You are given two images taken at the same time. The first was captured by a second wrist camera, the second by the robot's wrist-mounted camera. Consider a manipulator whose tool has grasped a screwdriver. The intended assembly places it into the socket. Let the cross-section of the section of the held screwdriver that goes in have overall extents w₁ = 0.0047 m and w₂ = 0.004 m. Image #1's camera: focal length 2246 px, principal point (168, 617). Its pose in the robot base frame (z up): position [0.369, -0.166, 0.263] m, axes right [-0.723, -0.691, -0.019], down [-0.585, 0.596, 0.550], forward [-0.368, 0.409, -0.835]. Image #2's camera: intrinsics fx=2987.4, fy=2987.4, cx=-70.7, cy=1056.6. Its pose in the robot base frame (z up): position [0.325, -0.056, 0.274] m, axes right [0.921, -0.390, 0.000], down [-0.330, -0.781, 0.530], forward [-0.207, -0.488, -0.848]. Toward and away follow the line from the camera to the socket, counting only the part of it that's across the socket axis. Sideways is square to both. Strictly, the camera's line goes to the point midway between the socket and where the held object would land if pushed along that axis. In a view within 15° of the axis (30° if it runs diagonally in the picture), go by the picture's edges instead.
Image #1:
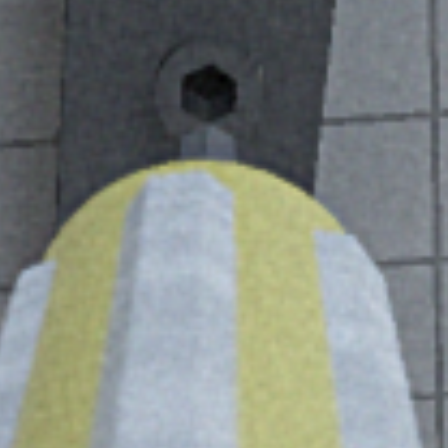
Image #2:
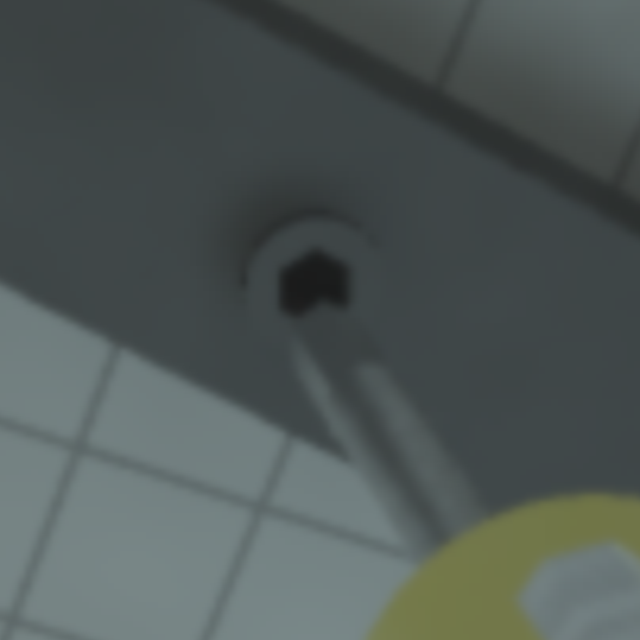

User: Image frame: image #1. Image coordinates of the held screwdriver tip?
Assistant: (207, 153)
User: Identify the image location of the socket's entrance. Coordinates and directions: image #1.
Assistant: (208, 94)
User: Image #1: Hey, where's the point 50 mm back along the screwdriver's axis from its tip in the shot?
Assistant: (200, 363)
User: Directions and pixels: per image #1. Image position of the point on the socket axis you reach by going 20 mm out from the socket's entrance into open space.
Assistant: (207, 193)
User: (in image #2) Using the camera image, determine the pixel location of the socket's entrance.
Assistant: (314, 288)
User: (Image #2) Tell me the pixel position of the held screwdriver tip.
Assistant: (322, 337)
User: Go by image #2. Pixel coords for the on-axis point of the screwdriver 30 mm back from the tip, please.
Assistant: (465, 556)
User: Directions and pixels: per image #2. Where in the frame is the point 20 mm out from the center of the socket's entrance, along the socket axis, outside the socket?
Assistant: (353, 398)
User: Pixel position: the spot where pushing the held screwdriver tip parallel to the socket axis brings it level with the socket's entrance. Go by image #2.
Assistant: (304, 282)
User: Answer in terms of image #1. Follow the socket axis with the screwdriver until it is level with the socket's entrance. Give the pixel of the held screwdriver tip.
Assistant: (208, 103)
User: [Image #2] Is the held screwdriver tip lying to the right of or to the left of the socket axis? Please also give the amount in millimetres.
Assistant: left, 1 mm
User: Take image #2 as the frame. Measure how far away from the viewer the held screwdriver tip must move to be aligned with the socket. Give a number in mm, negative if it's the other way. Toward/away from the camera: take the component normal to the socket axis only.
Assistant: 1
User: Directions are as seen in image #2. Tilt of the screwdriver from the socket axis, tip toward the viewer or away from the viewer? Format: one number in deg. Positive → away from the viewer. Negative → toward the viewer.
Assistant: -6
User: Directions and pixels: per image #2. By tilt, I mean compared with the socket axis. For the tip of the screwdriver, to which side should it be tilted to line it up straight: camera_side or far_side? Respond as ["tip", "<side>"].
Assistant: ["tip", "far_side"]
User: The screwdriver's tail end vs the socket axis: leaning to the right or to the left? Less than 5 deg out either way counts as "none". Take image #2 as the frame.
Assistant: right
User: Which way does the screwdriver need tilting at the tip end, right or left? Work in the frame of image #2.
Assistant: Right
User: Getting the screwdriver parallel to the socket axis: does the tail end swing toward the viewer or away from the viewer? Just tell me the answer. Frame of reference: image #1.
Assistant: away
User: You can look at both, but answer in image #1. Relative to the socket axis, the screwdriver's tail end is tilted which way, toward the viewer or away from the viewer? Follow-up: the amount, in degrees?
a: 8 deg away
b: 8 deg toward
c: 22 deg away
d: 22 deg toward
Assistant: b
